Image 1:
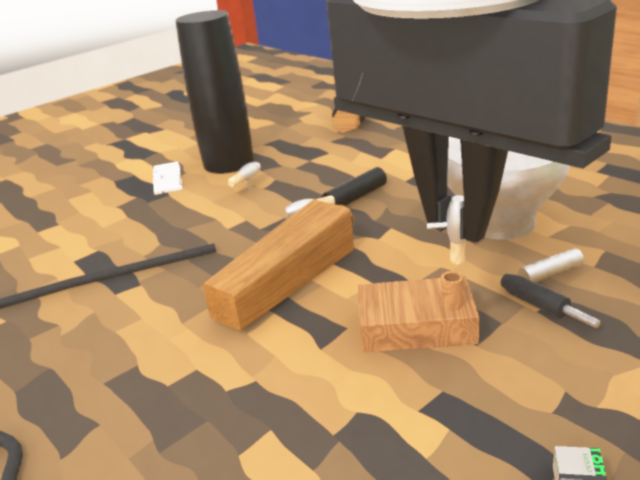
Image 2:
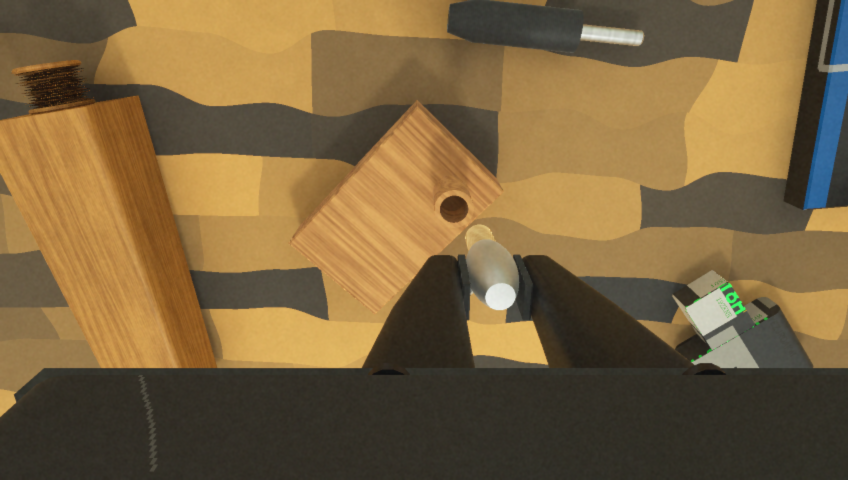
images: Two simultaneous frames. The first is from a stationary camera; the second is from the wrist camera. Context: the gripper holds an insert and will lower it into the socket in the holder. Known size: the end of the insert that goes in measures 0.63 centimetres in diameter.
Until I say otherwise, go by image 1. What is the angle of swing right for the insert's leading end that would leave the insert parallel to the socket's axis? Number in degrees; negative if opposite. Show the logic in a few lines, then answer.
Leading end at x=457, y=261
30 mm back along its center line: x=458, y=200
If it were straight, that would be at x=457, y=200
The difference has a component of 1.4 px right
At about 2.47 px/mm, that's 1.4 / 2.47 = 0.6 mm
Its back end leans asin(0.6 / 30) = 1° that way, so its leading end points left
Final answer: +1
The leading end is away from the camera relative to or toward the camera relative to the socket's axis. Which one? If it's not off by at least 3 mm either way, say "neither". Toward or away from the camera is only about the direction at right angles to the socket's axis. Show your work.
Image 1: leading end at x=457, y=261, socket at x=452, y=277
Image 2: leading end at x=478, y=235, socket at x=454, y=209
Let g be the gap along the axis, d the offset away from image 1's camera, and s the offset to the right in image 1
s ≈ 2.4 mm
In image 1 it looks 7.0 mm out along the axis: 0.83 g + 0.56 d = 7.0
In image 2 it looks 7.1 mm out along the axis: 0.31 g - 0.87 d - 0.39 s = 7.1
Solving: g = 11.8 mm, d = -5.0 mm
Final answer: toward
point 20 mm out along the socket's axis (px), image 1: x=451, y=239
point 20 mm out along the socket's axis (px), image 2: x=459, y=237
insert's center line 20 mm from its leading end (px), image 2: x=491, y=271
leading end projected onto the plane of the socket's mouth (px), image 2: x=473, y=219
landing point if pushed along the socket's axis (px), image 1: x=457, y=283
